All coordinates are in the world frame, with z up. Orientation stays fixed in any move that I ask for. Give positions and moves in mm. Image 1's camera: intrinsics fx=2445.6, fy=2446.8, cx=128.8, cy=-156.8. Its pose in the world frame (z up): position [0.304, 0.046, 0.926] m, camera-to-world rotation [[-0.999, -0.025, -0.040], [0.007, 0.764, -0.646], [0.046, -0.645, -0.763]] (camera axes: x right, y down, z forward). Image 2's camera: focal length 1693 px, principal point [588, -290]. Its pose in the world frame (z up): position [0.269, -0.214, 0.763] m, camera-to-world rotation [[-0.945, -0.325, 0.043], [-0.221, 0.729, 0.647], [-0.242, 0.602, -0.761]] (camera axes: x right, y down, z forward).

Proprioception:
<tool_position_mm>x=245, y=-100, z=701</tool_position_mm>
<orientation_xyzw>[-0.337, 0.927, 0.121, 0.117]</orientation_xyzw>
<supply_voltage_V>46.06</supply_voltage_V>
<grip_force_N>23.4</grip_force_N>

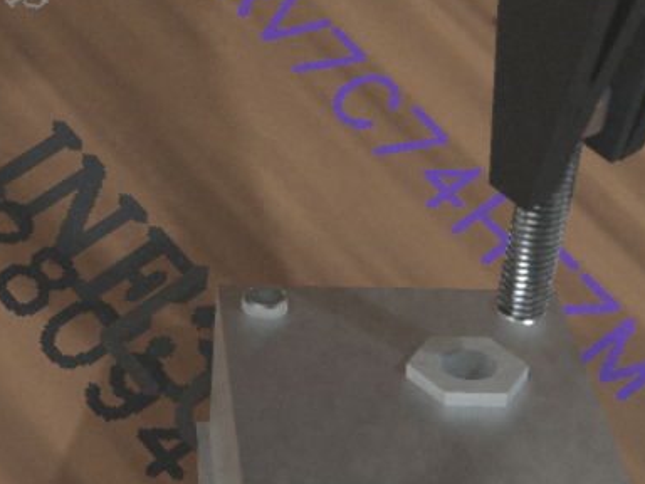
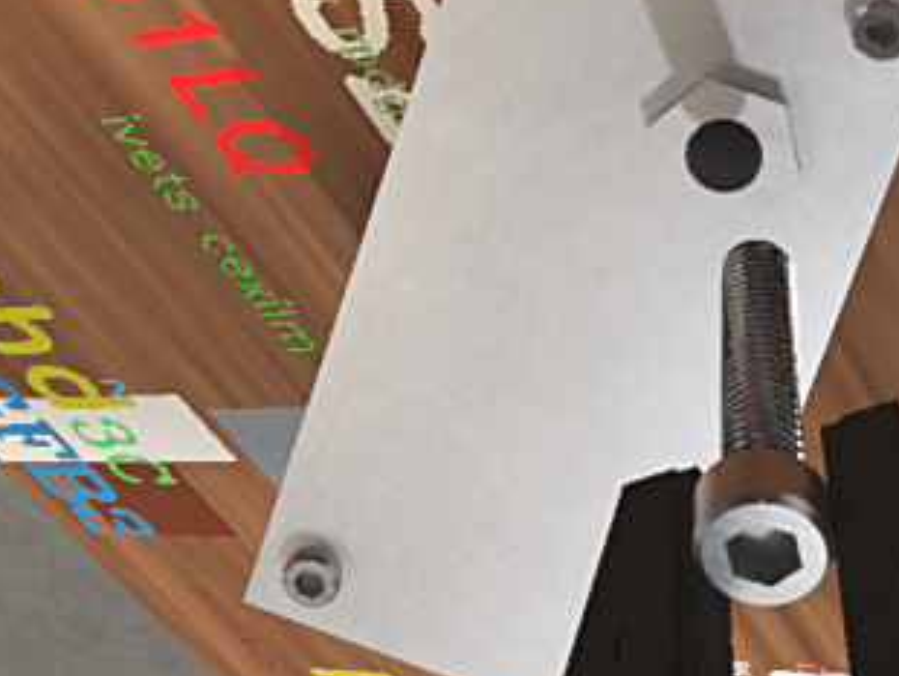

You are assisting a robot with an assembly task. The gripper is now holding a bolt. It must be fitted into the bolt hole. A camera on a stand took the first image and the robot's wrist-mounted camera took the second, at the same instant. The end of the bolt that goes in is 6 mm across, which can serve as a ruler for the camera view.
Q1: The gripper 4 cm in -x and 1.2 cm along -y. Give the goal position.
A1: x=205, y=-112, z=701
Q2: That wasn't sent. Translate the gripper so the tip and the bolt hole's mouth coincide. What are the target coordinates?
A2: x=250, y=-99, z=690
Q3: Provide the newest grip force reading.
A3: 23.4 N
